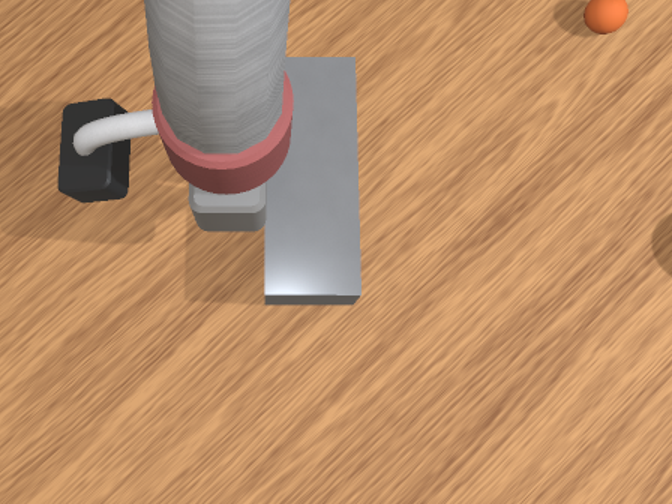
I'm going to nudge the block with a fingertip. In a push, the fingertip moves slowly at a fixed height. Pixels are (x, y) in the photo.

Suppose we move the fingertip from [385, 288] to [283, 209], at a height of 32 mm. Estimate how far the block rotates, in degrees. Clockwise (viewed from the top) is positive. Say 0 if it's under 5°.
31
